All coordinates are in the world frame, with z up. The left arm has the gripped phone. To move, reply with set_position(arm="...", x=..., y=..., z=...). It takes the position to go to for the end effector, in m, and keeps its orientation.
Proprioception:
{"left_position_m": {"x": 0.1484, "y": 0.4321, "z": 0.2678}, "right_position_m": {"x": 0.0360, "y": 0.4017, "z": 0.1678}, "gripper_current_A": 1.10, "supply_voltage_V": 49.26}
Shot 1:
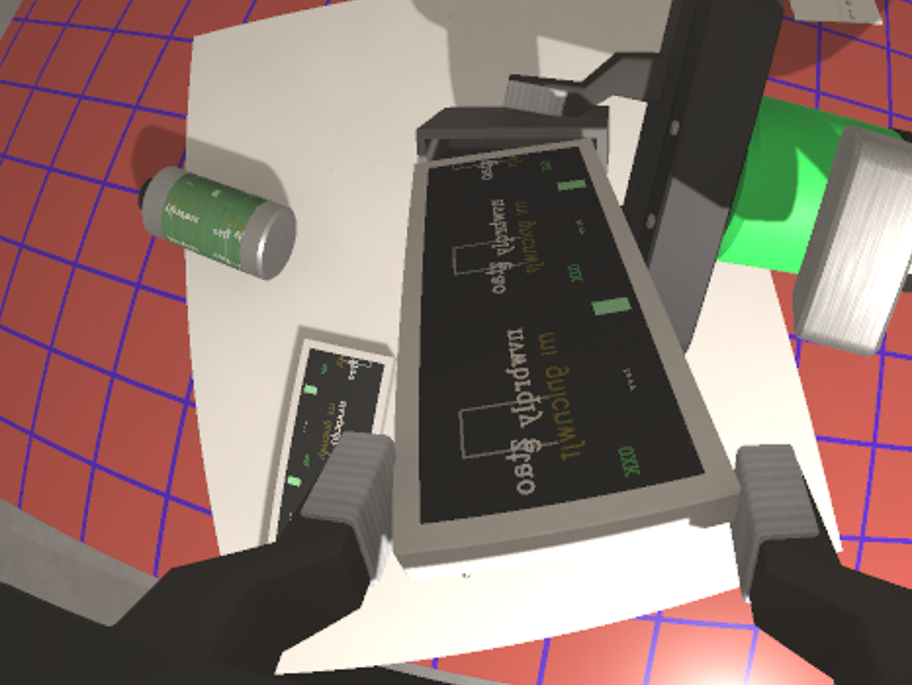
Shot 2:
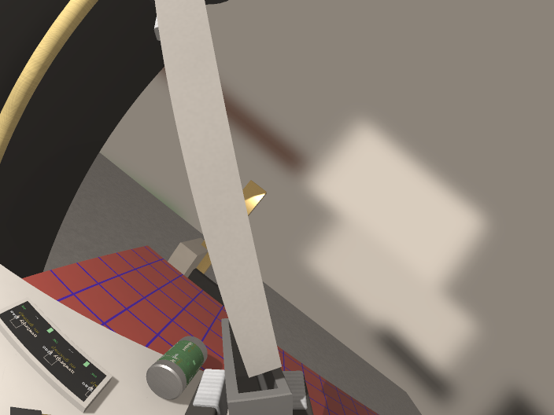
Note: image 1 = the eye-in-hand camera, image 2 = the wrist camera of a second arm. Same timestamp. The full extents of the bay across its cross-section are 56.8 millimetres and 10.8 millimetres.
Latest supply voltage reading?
49.26 V

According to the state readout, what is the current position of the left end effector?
{"x": 0.1484, "y": 0.4321, "z": 0.2678}
